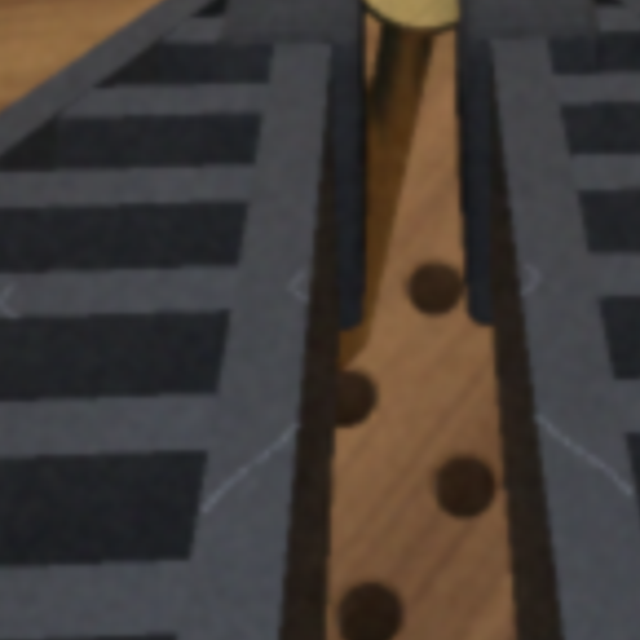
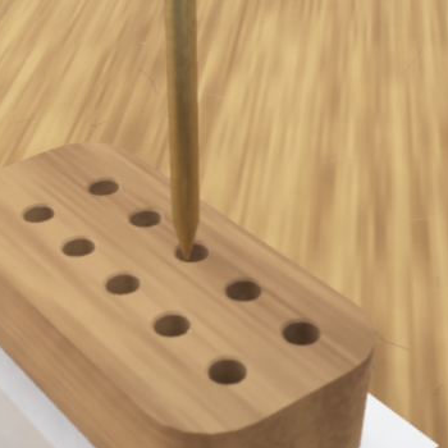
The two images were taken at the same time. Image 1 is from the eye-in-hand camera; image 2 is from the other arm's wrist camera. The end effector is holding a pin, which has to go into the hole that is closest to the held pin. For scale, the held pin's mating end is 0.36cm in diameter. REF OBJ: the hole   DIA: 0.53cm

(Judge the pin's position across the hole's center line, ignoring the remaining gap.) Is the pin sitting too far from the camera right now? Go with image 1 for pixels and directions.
No

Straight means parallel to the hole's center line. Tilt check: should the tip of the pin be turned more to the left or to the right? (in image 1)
right

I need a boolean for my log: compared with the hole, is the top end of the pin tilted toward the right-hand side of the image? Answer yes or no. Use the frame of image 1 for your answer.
yes

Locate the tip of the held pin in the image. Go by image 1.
(340, 368)

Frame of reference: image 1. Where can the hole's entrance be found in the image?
(345, 396)

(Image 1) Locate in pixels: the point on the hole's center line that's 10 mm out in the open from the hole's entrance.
(341, 344)

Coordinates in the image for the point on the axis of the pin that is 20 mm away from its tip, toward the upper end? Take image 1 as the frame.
(365, 242)

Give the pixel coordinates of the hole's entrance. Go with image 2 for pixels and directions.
(172, 323)

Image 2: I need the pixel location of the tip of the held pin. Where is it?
(186, 258)

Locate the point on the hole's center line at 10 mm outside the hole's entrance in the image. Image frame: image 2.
(168, 264)

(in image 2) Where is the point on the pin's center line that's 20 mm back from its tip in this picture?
(182, 103)

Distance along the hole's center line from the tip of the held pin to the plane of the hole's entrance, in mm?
11.2 mm

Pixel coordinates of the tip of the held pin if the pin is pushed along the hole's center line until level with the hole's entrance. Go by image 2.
(190, 326)

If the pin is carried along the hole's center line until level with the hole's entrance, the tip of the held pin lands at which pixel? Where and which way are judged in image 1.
(345, 426)

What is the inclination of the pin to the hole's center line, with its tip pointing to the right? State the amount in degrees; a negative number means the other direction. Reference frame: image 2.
-1.3

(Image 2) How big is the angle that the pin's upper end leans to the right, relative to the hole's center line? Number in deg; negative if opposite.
1.3
